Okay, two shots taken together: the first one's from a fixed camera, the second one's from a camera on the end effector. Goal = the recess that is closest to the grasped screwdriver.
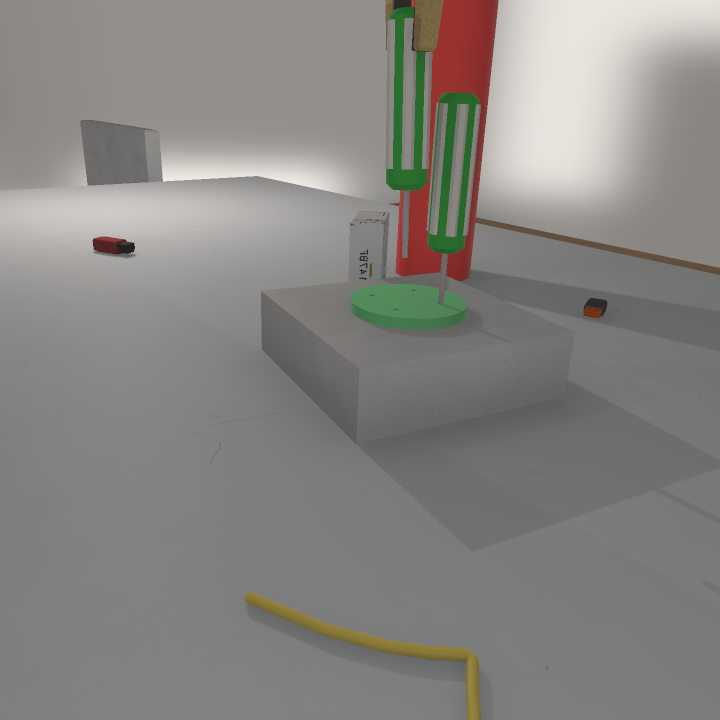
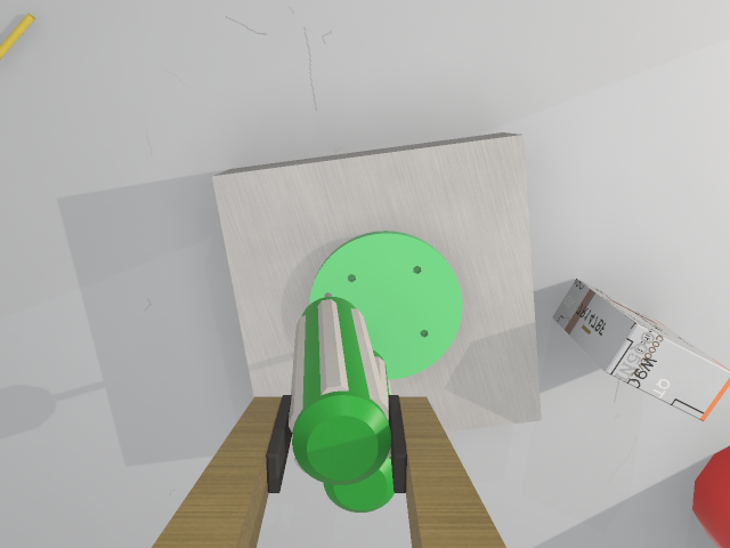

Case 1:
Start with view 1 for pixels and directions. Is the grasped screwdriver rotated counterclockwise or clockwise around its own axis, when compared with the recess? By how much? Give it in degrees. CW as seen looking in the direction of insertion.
Hard to tell from this view: probably between 28 degrees clockwise and 8 degrees counterclockwise. I'd look again from closer, or from another side.
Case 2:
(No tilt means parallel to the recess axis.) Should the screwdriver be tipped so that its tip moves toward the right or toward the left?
Its tip should move toward the left.
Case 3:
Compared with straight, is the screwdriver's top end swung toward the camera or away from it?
The top end is swung away from the camera.
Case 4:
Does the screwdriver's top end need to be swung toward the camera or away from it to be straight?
The top end needs to be swung toward the camera.
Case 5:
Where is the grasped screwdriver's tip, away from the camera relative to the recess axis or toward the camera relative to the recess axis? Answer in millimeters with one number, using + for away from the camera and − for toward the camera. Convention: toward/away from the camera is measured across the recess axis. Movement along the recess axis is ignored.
-8.1
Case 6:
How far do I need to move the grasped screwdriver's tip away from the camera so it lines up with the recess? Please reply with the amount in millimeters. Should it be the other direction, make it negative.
+8.1
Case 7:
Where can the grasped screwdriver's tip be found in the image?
(404, 257)
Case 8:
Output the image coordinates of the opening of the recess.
(396, 309)
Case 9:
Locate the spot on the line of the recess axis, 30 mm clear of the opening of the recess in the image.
(399, 254)
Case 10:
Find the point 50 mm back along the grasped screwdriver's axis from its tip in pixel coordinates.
(407, 155)
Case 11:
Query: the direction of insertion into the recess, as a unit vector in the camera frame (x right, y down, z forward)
[-0.04, 0.92, 0.38]
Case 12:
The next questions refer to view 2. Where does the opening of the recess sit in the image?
(351, 278)
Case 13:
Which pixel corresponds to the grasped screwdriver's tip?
(328, 296)
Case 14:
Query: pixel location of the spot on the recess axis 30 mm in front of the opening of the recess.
(350, 298)
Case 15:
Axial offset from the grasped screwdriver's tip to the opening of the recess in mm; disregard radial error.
30.6 mm
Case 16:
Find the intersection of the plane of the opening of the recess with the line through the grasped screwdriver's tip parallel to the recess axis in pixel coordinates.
(331, 276)
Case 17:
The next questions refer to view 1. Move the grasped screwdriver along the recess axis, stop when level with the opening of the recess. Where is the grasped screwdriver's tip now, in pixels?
(401, 314)
